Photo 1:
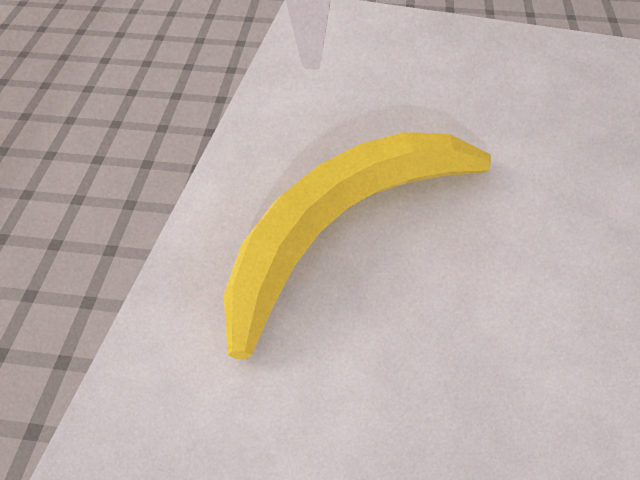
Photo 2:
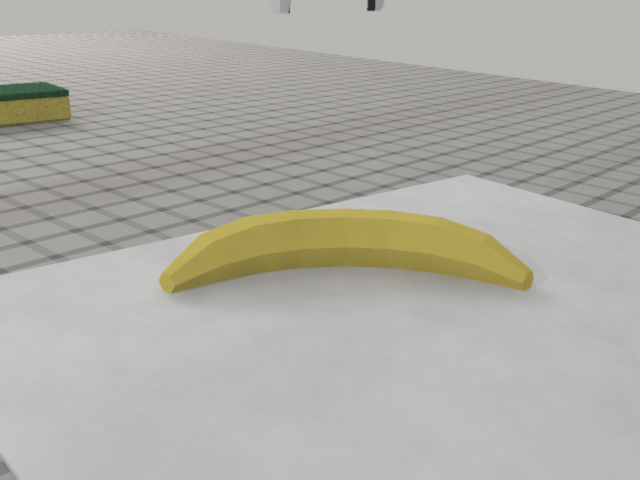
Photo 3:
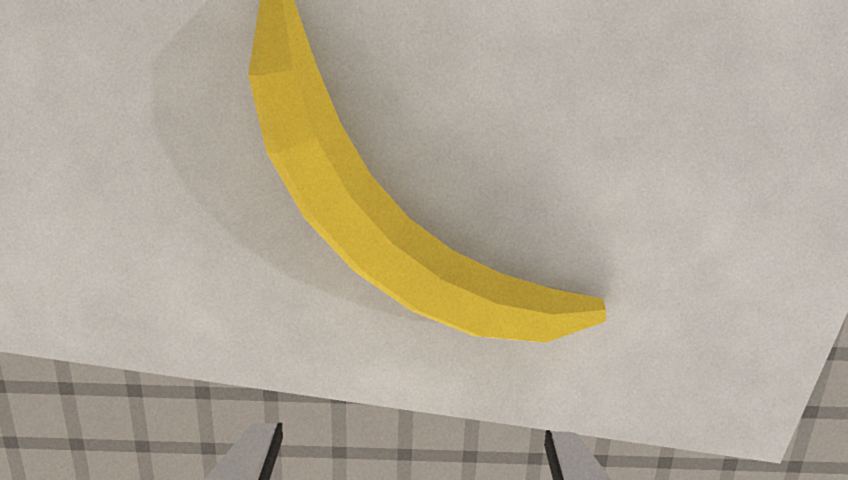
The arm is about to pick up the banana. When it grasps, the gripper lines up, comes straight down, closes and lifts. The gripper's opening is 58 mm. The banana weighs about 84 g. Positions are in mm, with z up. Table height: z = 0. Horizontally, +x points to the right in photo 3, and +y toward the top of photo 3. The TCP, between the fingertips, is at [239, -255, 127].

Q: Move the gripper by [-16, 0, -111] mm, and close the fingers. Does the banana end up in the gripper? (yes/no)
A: no

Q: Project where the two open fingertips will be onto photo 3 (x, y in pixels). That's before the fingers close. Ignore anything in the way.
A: [300, 247] and [453, 251]

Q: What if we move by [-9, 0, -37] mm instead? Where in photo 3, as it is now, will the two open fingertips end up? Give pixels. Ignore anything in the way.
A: [276, 345] and [488, 351]

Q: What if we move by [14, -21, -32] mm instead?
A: [363, 422] and [571, 428]
